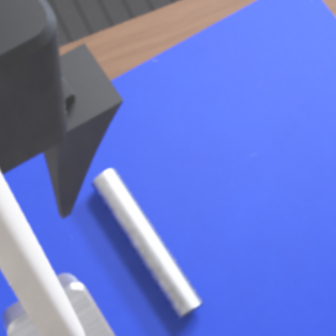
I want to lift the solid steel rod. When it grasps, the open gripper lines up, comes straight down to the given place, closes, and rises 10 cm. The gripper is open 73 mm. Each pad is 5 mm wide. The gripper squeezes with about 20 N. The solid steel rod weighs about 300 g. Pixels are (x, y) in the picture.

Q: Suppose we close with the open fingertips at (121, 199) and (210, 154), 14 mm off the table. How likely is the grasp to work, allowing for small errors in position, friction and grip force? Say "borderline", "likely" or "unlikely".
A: unlikely
